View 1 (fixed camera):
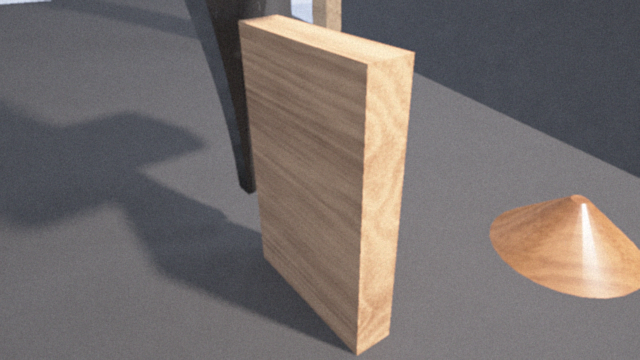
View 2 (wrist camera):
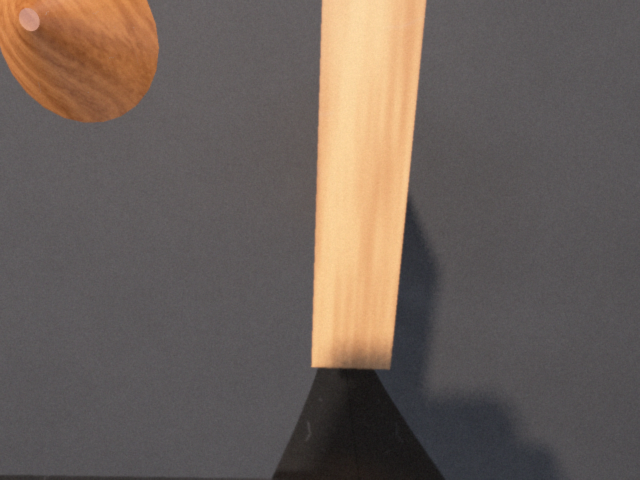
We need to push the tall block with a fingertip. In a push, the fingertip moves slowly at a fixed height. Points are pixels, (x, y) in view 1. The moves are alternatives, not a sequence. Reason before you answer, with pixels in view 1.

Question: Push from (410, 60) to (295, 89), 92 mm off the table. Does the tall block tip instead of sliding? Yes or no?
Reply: Center of mass: (316, 184)
The push is 92 mm up, and the edge of the base is 8 mm past the center of mass.
Tipping takes table friction over about 0.1, and most tables have more.
Answer: Yes

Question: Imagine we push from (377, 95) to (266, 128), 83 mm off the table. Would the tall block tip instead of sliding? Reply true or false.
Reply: Center of mass: (316, 184)
The push is 83 mm up, and the edge of the base is 8 mm past the center of mass.
Tipping takes table friction over about 0.1, and most tables have more.
Answer: true
